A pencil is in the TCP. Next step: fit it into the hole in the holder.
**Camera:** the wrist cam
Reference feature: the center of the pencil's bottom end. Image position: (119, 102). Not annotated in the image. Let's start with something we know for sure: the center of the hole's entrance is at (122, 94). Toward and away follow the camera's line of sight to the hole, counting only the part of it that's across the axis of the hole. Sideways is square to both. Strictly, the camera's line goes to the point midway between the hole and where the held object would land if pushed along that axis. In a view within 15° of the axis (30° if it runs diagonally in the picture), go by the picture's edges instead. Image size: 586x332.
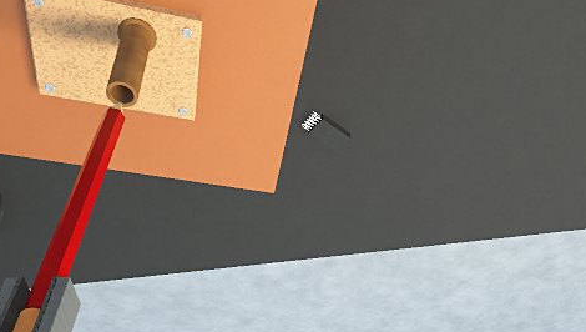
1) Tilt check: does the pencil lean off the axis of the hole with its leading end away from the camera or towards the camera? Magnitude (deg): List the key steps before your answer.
Leading end at (119, 102)
50 mm back along its center line: (88, 183)
If it were straight, that would be at (94, 198)
The difference has a component of 11.6 px towards the camera
At about 2.13 px/mm, that's 11.6 / 2.13 = 5.4 mm
Its tail end leans asin(5.4 / 50) = 6° that way, so its leading end points away from the camera
=> Away, 6°

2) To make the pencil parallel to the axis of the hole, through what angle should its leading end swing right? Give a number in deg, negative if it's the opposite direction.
-3
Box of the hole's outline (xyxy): [110, 85, 133, 103]
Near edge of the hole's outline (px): (124, 86)
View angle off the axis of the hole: 39°
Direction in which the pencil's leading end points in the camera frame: [-0.08, -0.72, 0.69]
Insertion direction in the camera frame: [-0.08, -0.80, 0.60]
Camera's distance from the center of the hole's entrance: 26.3 cm
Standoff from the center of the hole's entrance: 5.0 mm
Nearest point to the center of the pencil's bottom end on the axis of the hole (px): (119, 103)
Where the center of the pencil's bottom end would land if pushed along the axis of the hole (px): (121, 94)
